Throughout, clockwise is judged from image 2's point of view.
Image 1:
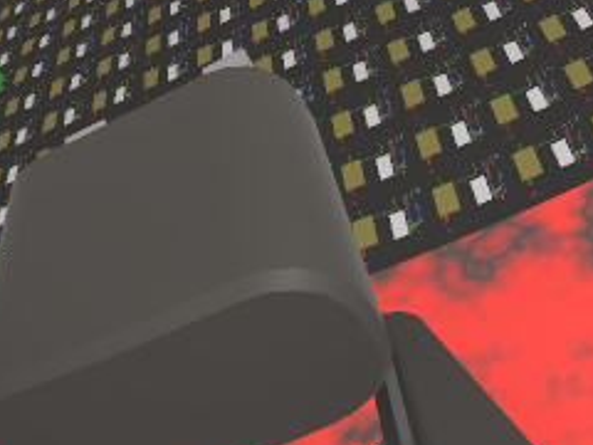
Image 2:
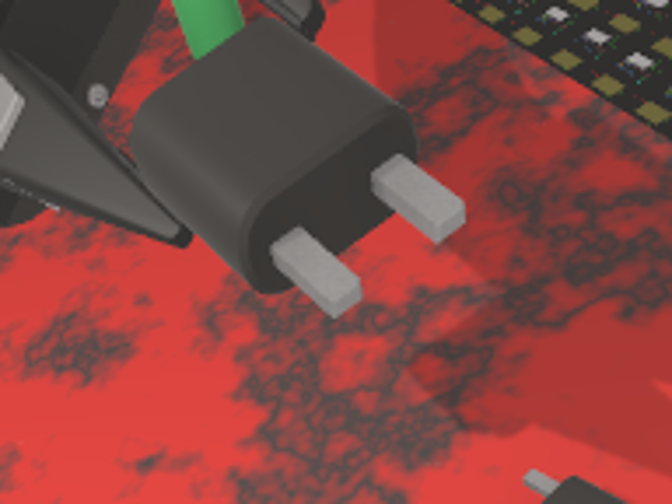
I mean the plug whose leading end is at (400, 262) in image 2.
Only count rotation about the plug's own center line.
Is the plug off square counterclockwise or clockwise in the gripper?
clockwise
